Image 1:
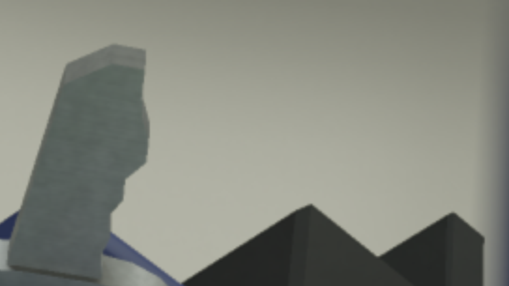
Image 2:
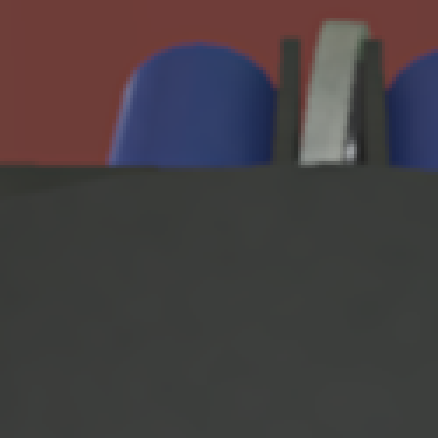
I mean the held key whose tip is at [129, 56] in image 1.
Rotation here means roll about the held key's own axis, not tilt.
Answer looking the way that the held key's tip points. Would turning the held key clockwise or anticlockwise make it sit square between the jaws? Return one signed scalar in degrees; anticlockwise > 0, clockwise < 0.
6

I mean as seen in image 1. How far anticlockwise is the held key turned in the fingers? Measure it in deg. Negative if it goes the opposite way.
6
